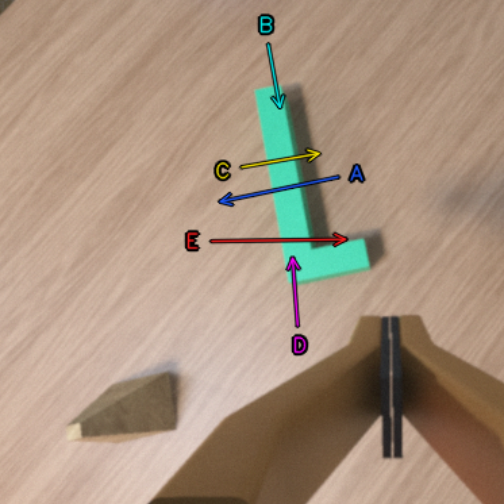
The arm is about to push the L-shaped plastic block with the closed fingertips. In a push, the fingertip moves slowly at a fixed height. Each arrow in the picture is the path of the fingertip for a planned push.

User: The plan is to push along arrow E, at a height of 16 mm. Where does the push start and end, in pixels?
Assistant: From (211, 241) to (345, 239)

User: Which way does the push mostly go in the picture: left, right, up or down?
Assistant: right

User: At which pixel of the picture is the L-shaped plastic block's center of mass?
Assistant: (299, 200)

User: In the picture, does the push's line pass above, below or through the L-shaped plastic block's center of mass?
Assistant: Below it

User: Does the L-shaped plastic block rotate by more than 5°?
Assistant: Yes
